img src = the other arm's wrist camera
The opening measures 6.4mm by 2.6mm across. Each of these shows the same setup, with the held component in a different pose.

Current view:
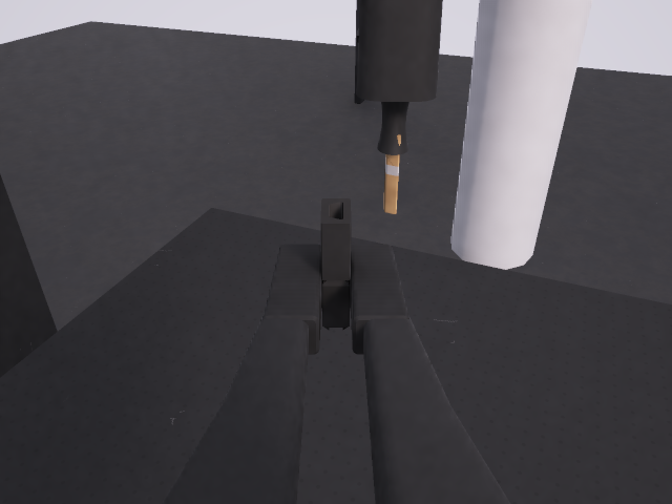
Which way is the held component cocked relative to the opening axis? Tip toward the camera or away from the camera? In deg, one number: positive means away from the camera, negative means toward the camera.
-4
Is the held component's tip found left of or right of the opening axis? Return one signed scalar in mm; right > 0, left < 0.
9
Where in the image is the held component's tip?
[389, 207]
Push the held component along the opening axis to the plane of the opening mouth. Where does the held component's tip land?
[389, 209]
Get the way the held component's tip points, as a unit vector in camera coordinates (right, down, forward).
[0.00, 0.87, 0.49]
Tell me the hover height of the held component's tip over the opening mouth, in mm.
0 mm

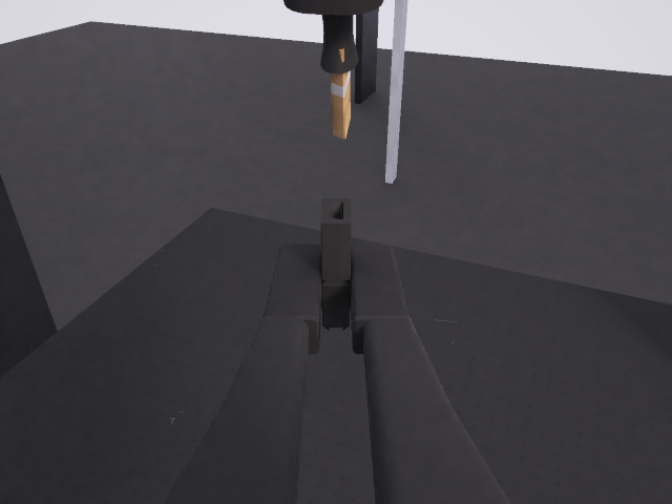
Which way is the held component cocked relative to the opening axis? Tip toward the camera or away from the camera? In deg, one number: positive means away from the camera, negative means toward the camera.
13
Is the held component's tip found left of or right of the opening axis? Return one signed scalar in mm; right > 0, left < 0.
1
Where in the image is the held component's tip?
[341, 128]
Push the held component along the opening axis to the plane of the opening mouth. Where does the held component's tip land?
[341, 223]
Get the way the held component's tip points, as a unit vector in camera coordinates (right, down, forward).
[0.03, 0.69, 0.72]
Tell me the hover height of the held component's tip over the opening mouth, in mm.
17 mm

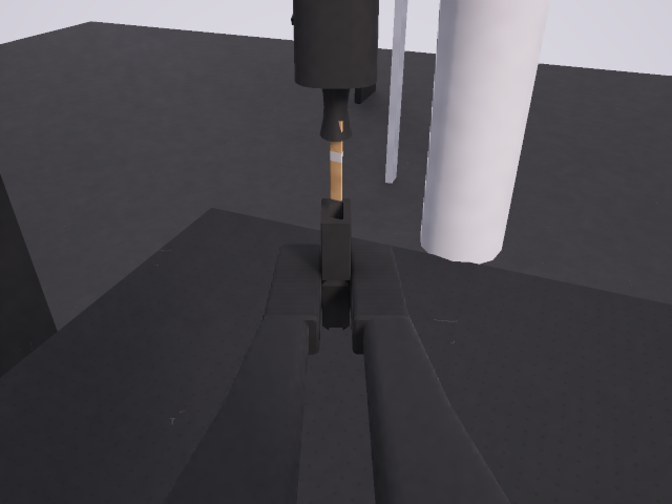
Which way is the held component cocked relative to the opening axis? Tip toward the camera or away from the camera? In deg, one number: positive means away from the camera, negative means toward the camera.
0
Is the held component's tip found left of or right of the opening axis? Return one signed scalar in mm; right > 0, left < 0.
0
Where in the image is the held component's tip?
[336, 193]
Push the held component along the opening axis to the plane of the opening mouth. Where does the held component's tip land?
[336, 210]
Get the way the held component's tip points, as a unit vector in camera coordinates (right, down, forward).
[0.00, 0.84, 0.55]
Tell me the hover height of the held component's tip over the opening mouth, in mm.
3 mm
